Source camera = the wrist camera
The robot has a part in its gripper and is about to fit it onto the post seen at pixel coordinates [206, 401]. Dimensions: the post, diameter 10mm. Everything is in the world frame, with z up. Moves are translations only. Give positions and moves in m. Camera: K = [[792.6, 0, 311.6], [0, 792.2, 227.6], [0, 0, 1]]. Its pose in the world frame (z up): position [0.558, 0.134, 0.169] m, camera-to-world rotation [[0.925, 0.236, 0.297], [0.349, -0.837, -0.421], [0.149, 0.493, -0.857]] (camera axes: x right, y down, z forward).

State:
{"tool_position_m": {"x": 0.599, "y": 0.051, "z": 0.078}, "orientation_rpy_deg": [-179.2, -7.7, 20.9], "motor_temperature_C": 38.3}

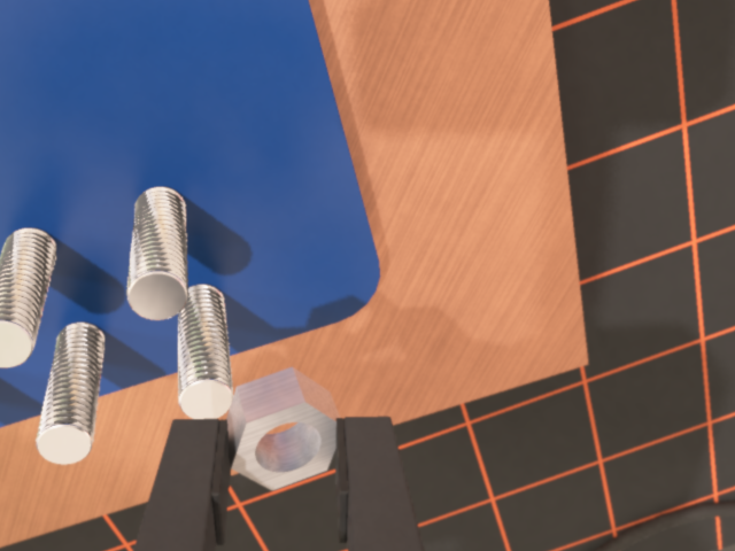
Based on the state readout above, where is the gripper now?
{"x": 0.599, "y": 0.051, "z": 0.078}

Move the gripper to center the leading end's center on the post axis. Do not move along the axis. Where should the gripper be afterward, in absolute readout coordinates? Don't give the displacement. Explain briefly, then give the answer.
Now at {"x": 0.599, "y": 0.051, "z": 0.078}
Move by {"x": -0.008, "y": -0.010, "z": 0.000}
x: 0.599 - 0.008 = 0.591
y: 0.051 - 0.010 = 0.041
z: 0.078 + 0.000 = 0.078
=> {"x": 0.591, "y": 0.041, "z": 0.078}

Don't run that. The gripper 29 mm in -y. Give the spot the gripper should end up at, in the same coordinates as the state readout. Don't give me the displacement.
{"x": 0.599, "y": 0.022, "z": 0.078}

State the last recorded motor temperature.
38.3 C
